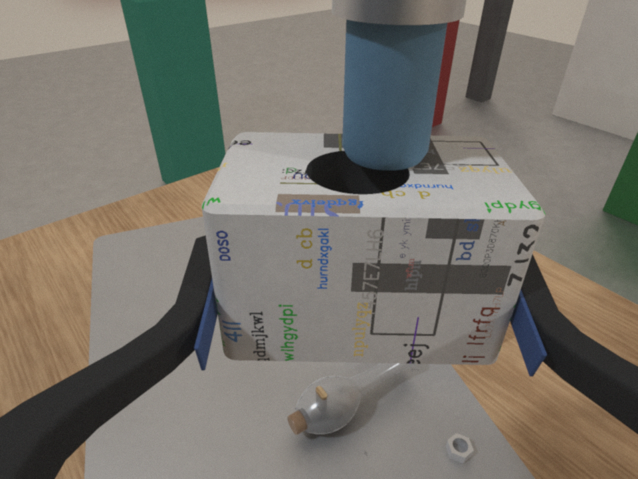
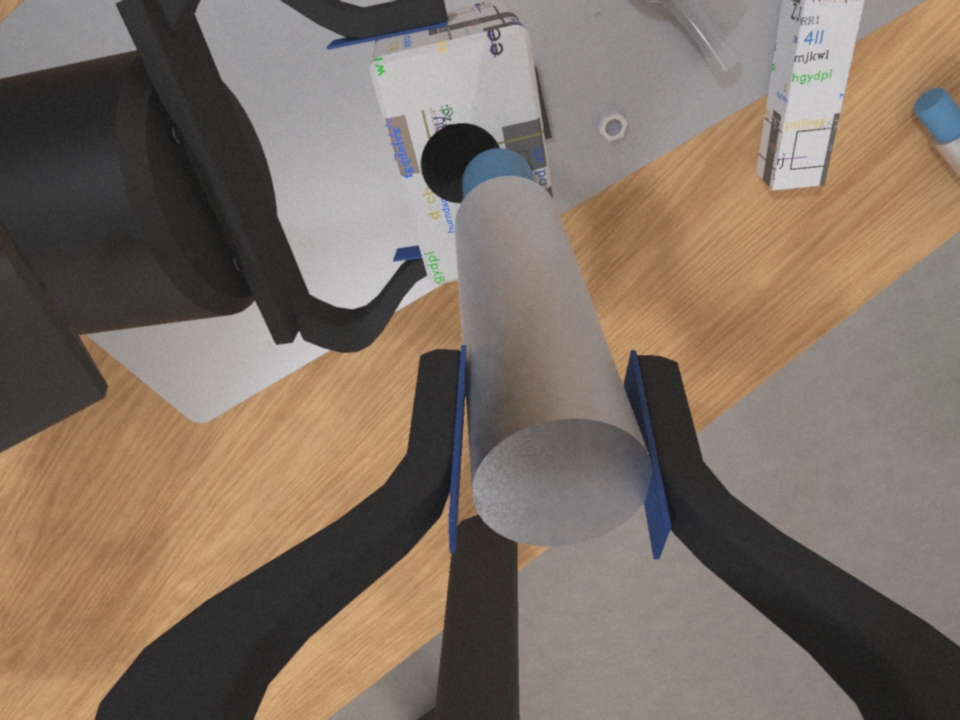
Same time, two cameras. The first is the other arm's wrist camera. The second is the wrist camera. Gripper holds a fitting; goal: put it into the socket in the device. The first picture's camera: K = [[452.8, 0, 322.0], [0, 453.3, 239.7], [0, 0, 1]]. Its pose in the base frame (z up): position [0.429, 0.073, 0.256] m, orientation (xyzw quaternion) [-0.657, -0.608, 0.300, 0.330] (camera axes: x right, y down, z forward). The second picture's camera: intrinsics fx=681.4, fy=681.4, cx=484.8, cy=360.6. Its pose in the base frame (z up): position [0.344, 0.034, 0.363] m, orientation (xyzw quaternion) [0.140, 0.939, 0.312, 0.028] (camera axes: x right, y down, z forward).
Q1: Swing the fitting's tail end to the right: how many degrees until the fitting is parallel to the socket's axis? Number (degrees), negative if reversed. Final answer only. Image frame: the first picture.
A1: 0
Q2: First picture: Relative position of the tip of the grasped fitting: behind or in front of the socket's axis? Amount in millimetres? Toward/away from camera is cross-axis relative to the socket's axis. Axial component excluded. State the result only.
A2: behind, 7.5 mm
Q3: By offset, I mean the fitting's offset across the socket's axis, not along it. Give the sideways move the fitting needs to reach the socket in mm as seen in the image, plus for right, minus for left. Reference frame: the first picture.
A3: -4.5 mm
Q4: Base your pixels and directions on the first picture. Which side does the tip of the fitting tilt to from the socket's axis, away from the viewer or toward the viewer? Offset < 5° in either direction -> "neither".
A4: neither
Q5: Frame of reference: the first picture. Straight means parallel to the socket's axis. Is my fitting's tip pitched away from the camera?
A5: Yes.
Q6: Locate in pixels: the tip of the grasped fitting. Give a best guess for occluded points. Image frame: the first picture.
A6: (384, 153)
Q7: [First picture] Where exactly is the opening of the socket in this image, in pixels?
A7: (357, 170)
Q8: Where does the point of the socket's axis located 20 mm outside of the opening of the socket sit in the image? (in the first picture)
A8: (365, 48)
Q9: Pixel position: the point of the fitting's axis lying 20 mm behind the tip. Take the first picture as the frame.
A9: (394, 38)
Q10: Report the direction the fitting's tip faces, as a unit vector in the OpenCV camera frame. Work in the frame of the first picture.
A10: [0.00, 0.82, 0.58]
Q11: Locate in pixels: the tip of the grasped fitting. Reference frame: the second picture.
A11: (497, 181)
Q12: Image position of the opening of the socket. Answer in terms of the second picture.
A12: (461, 164)
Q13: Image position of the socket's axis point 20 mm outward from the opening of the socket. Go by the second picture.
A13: (468, 201)
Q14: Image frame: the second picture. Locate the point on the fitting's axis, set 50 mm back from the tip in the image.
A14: (521, 295)
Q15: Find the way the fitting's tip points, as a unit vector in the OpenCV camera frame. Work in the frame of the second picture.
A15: [-0.06, -0.59, 0.81]
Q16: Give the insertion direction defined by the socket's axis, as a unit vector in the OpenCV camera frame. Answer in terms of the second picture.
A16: [-0.09, -0.59, 0.80]
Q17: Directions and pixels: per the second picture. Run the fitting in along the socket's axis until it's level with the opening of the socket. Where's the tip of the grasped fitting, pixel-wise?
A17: (497, 180)
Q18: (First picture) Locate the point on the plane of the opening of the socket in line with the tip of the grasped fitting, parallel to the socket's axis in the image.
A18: (384, 155)
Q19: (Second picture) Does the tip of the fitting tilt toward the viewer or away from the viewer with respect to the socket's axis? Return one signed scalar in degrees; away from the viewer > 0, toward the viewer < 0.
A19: 1
